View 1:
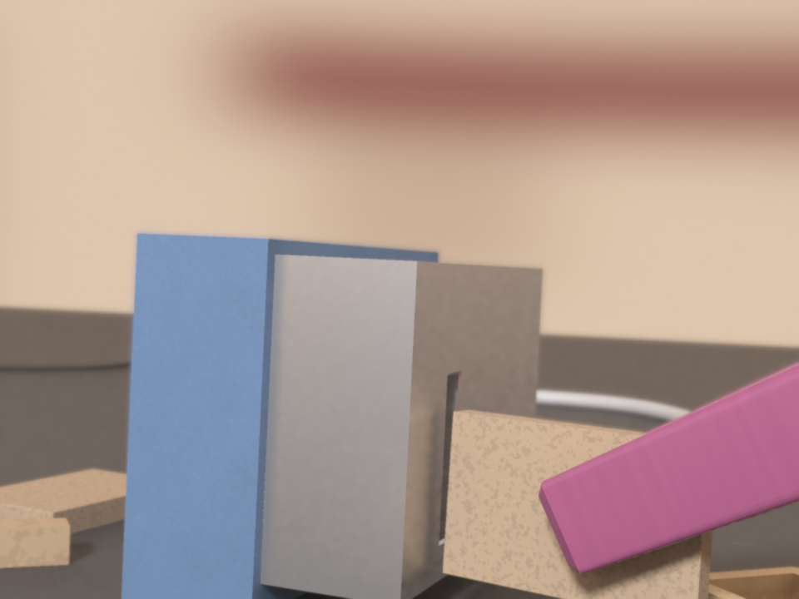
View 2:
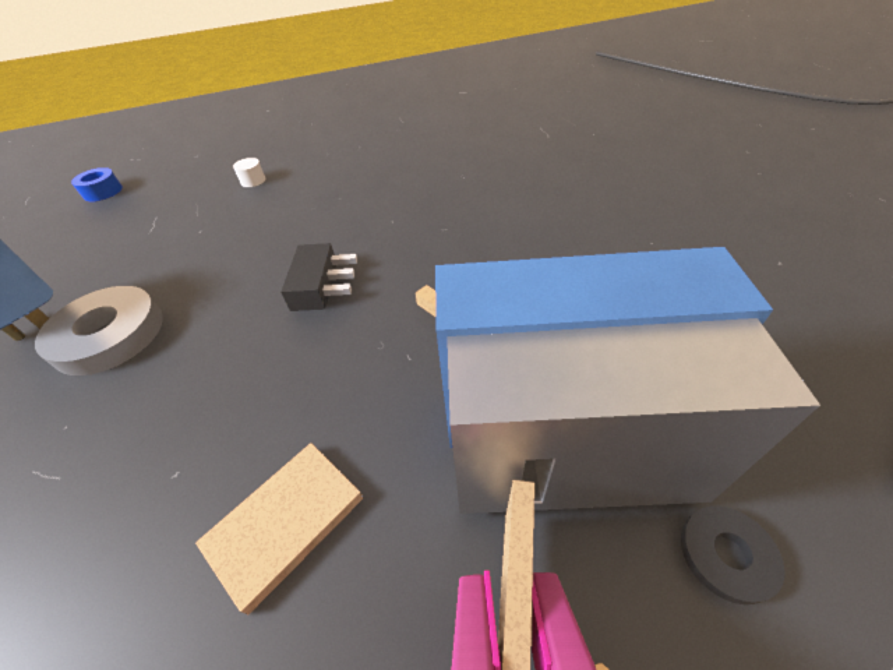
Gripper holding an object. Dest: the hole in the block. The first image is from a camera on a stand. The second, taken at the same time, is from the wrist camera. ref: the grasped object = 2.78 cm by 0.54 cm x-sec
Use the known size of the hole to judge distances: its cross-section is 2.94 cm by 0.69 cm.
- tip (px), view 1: (455, 490)
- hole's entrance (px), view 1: (450, 456)
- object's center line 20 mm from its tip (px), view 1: (560, 508)
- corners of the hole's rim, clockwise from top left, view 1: (448, 375), (461, 373), (452, 535), (439, 542)
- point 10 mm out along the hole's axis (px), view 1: (504, 462)
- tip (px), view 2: (518, 500)
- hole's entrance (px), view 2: (534, 483)
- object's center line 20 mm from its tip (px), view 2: (515, 580)
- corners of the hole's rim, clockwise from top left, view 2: (526, 460), (553, 459), (541, 502), (518, 503)
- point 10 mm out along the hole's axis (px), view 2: (540, 521)
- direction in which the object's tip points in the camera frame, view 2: [0.16, -0.75, 0.64]
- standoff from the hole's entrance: 2.6 mm
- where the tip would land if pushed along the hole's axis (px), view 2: (517, 491)
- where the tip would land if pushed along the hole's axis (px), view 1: (441, 488)

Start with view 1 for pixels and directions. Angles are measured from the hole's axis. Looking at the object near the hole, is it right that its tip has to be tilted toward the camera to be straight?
Yes

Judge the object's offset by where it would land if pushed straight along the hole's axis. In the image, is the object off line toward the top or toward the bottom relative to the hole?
Toward the bottom

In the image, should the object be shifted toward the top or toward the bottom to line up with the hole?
Toward the top

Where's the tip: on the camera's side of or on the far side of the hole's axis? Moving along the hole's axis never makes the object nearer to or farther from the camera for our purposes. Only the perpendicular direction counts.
camera's side

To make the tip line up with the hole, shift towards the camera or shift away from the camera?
away

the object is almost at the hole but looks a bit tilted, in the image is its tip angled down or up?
its tip is angled up.

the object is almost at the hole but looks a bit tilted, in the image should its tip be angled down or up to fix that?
its tip should be angled down.

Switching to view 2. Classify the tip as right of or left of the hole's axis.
left
